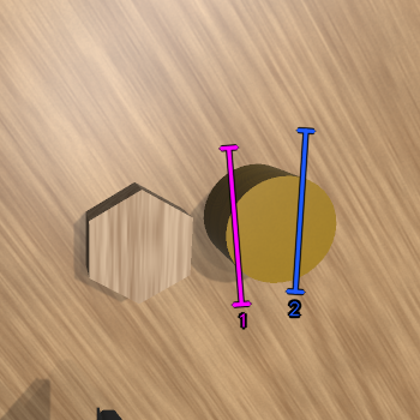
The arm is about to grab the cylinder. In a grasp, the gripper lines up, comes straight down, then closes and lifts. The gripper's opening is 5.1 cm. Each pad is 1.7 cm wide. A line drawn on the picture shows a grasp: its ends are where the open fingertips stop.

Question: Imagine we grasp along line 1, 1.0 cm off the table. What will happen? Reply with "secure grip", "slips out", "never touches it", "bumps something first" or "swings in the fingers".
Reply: secure grip
